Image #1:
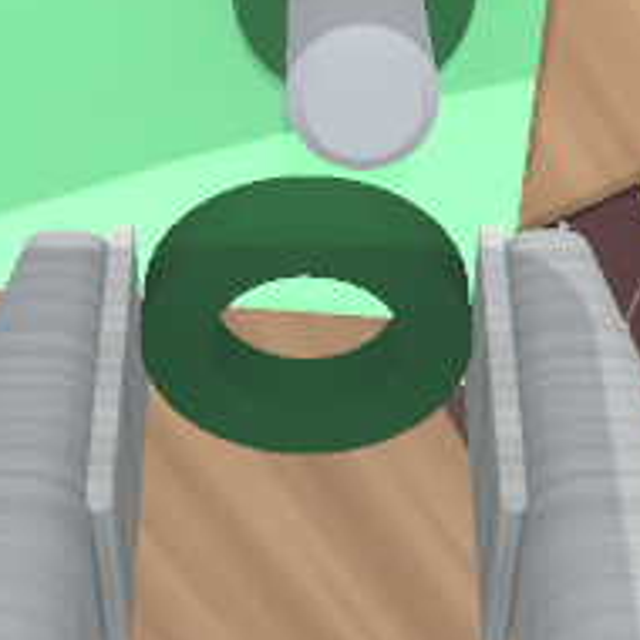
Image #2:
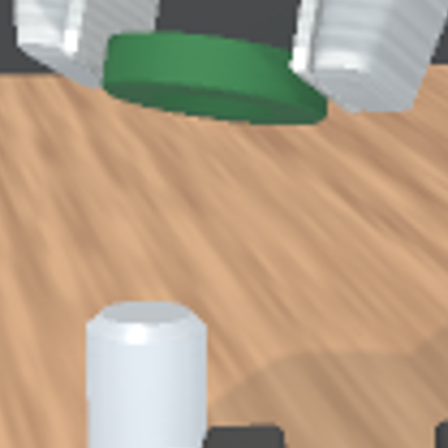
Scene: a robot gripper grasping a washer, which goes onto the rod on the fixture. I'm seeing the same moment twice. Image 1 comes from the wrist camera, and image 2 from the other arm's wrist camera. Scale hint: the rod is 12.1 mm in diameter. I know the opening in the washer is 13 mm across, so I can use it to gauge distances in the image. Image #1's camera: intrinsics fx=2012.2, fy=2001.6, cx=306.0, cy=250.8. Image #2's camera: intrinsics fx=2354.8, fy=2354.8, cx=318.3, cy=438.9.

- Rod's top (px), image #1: (363, 104)
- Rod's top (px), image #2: (145, 312)
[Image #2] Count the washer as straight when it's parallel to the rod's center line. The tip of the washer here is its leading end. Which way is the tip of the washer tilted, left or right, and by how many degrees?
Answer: Left, 8 degrees
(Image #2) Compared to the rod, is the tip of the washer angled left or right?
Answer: Left.
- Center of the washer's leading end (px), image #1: (306, 294)
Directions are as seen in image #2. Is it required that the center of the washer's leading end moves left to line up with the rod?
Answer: Yes
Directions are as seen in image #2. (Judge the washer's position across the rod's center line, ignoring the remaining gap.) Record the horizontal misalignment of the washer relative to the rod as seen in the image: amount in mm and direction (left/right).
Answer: 6.9 mm right
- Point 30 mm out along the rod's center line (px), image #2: (142, 12)
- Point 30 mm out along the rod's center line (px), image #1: (375, 260)
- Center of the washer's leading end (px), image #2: (213, 105)
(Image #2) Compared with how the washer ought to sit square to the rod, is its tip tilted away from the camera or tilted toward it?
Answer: Toward it
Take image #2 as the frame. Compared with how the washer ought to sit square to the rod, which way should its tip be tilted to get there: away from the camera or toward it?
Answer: Away from the camera
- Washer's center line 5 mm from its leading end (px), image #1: (306, 345)
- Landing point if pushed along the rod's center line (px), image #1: (306, 187)
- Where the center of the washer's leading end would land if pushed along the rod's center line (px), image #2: (214, 300)
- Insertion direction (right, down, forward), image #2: [-0.01, 0.95, 0.32]
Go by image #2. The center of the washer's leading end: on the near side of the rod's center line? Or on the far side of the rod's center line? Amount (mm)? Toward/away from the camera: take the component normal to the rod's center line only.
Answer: Far side, 4.4 mm
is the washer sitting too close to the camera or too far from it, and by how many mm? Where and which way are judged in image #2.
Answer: too far from the camera, 4.4 mm
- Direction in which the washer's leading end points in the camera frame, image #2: [-0.13, 0.99, 0.00]
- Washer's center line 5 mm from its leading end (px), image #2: (220, 55)
